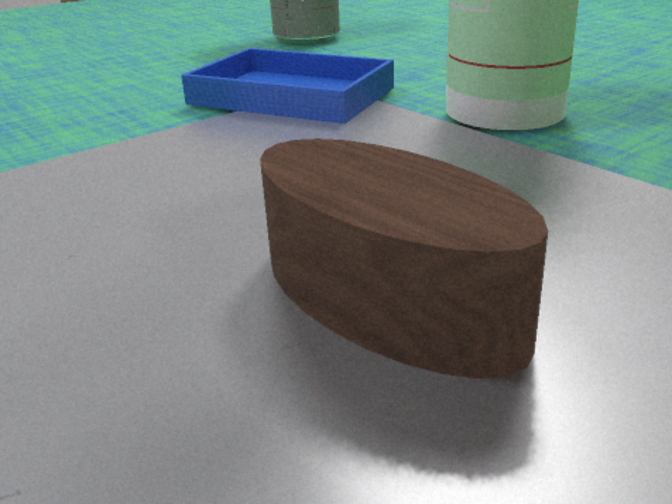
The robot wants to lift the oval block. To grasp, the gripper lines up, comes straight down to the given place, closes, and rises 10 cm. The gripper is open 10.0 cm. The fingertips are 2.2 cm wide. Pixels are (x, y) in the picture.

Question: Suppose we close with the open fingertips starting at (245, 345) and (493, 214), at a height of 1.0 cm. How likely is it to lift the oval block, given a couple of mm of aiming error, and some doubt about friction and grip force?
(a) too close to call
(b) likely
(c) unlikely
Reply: b
